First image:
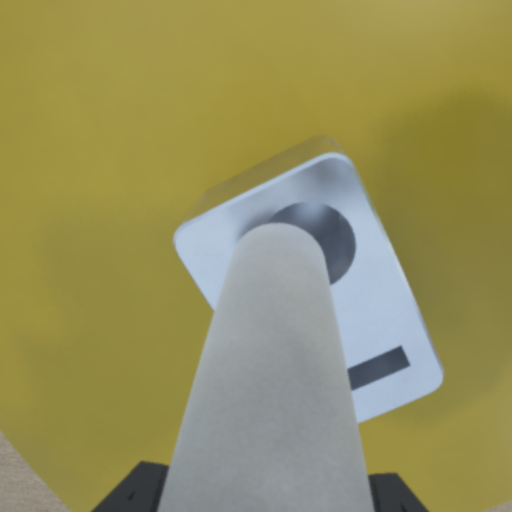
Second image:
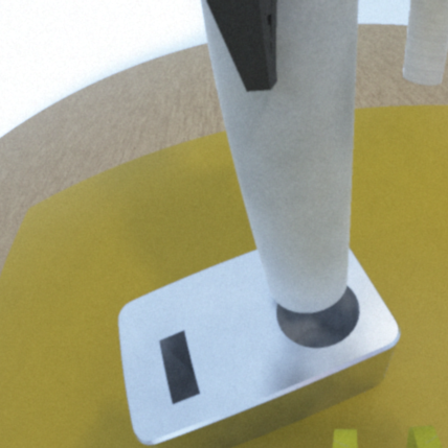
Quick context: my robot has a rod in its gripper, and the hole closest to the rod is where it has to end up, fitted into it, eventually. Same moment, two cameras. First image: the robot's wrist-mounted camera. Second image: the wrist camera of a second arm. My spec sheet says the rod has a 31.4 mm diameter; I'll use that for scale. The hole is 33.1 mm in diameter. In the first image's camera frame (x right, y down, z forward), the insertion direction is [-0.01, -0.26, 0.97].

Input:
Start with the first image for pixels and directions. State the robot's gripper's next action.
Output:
Move the rod 10.2 mm to the right and 3.9 mm nearer to the camera. Then guide it straight in.

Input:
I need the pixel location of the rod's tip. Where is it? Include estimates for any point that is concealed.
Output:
(277, 268)

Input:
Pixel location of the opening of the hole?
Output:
(307, 248)

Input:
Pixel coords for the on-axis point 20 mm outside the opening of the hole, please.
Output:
(310, 274)

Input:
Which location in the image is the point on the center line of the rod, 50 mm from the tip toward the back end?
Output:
(273, 361)

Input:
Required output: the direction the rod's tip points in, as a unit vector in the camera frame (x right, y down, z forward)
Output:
[-0.01, -0.26, 0.97]

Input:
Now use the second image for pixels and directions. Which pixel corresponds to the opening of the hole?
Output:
(317, 309)

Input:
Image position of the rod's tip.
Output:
(307, 278)

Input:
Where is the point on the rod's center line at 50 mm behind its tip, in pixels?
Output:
(295, 173)

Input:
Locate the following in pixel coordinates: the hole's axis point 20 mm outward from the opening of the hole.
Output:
(314, 279)

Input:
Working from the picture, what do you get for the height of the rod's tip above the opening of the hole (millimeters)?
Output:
6.7 mm

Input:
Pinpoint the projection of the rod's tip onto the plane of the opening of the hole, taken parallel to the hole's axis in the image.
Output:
(309, 288)

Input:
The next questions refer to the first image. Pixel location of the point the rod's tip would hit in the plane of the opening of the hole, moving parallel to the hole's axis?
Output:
(278, 260)

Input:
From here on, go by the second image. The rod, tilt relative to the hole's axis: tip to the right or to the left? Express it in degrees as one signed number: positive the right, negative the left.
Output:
0

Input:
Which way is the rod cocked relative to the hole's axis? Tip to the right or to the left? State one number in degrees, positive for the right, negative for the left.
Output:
0
